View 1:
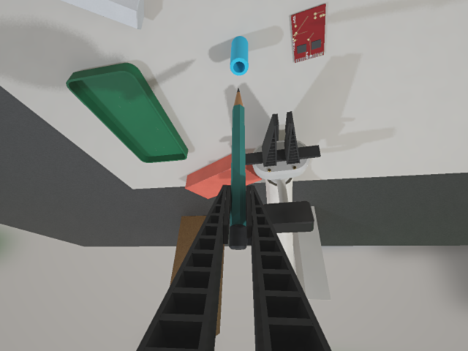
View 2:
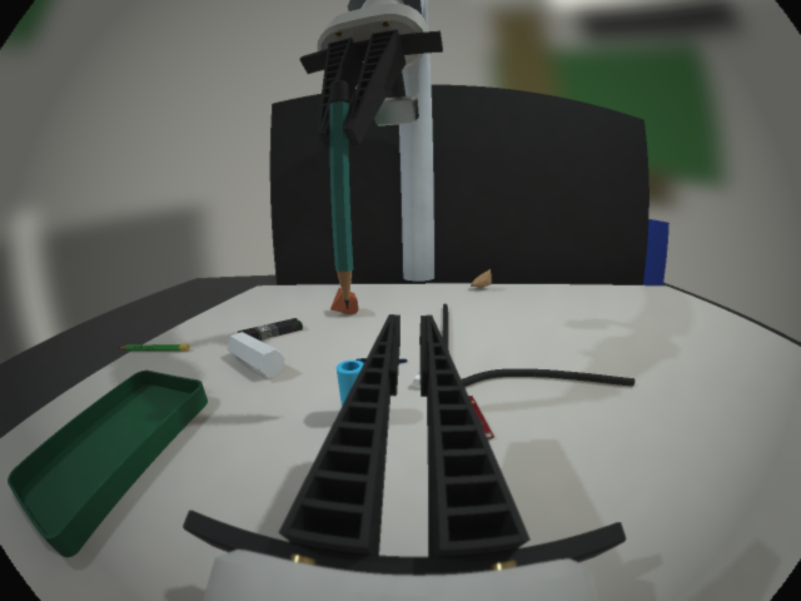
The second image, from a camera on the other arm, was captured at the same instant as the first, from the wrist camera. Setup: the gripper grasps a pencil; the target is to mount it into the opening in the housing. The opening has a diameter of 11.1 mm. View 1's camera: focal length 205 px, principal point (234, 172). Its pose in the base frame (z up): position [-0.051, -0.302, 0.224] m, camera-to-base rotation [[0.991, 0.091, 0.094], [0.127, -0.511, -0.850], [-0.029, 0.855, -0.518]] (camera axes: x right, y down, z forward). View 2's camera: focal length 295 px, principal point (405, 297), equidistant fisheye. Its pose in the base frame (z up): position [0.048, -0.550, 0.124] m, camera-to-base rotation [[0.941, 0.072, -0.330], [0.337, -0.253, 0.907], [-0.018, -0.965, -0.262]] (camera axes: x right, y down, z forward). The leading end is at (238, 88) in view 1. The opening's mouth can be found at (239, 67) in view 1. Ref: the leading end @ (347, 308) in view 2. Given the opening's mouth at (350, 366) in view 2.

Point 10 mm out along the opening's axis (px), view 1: (238, 73)
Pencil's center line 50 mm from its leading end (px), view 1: (238, 136)
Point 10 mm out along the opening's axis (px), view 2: (348, 351)
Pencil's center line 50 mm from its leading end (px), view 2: (341, 220)
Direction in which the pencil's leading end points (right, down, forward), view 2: [0.01, 0.94, 0.33]
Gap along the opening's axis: 35 mm
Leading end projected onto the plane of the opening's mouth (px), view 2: (352, 363)
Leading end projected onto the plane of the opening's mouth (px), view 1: (239, 63)
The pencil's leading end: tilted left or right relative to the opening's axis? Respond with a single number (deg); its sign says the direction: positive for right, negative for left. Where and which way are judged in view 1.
-1
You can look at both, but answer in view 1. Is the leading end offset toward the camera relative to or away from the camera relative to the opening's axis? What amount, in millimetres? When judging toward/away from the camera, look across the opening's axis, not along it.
Toward, 3 mm
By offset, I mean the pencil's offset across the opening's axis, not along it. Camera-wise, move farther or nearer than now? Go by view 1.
Farther
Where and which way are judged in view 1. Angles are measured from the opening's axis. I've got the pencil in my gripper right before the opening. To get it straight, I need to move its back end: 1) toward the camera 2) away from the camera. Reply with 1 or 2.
1
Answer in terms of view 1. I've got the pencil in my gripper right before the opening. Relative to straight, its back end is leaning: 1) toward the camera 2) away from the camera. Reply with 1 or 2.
2
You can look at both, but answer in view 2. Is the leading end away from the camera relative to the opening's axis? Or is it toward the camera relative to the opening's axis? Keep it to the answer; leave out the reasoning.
Away
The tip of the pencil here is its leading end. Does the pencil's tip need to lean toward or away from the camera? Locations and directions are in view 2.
It needs to lean toward the camera.
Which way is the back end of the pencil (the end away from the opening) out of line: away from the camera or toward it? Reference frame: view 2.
Toward it
